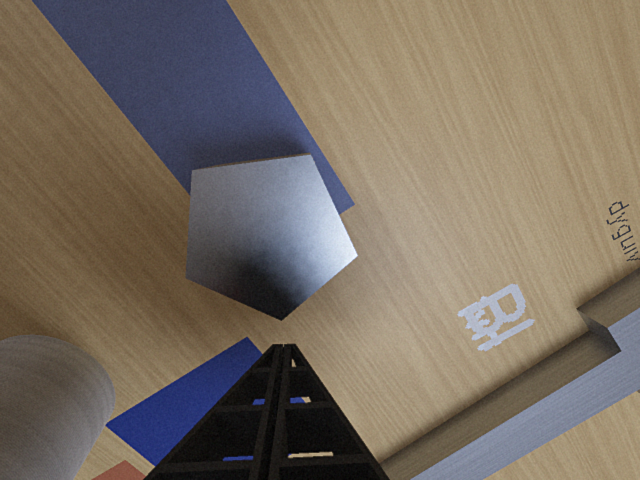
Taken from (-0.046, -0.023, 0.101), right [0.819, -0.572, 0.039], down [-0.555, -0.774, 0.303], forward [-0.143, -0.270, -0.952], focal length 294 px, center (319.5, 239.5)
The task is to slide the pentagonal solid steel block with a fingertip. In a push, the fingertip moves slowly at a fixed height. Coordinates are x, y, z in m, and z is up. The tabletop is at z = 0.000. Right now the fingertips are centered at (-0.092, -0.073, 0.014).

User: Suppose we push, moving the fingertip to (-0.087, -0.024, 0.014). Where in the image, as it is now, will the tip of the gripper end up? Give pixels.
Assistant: (200, 231)

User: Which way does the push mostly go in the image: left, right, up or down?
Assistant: up

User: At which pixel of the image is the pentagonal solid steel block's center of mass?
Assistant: (272, 227)

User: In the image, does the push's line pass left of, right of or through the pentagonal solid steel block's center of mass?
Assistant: Left of it

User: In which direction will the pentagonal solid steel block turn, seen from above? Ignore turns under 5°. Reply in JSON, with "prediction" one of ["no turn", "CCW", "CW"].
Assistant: {"prediction": "CW"}

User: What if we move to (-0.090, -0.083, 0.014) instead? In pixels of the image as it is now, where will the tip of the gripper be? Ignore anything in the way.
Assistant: (306, 365)

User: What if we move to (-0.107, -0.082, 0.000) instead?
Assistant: (268, 359)

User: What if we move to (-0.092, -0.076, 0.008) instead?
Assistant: (289, 342)
